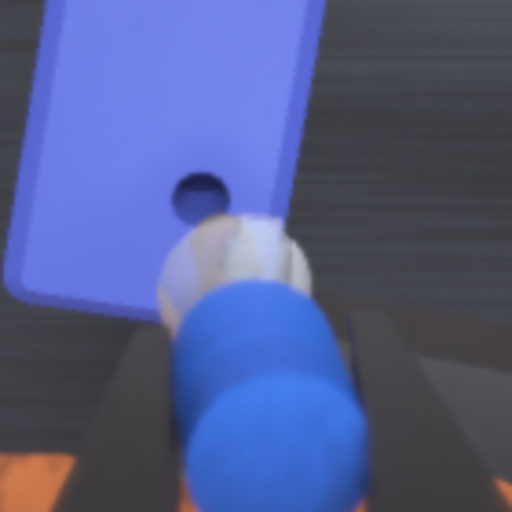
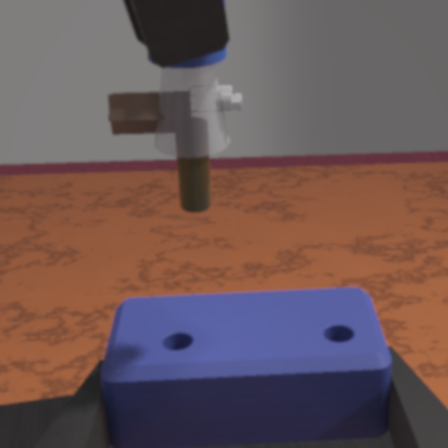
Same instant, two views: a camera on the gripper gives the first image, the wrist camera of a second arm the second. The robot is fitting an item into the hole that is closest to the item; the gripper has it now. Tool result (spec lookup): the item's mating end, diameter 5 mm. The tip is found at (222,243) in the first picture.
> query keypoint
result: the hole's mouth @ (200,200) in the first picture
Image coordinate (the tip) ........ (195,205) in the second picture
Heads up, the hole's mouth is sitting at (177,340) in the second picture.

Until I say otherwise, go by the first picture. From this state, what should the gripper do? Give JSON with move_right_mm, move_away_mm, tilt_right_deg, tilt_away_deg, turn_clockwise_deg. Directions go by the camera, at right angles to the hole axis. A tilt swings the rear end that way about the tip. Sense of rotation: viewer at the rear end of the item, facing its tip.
{"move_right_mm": -1.8, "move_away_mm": 4.6, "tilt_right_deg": -4, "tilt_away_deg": 0, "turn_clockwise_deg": 0}
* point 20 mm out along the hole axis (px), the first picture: (199,275)
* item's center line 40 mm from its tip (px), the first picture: (279,458)
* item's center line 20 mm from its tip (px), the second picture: (188,84)
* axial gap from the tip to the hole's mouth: 25.7 mm
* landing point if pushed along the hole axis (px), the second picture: (205,342)
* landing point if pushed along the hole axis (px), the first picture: (220,151)
